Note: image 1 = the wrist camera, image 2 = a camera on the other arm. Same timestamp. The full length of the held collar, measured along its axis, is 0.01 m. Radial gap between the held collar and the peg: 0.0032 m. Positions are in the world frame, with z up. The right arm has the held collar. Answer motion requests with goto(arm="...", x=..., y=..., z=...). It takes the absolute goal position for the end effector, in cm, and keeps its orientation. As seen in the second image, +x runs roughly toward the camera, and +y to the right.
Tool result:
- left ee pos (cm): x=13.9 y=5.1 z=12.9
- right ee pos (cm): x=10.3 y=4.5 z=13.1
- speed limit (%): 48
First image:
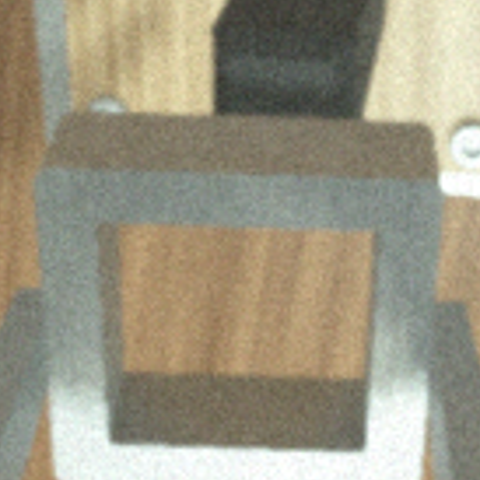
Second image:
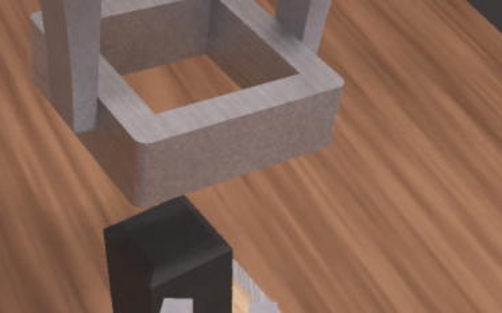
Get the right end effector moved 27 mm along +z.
goto(arm="right", x=10.3, y=4.5, z=15.8)

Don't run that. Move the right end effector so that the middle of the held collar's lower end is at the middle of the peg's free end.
goto(arm="right", x=10.1, y=4.2, z=10.6)
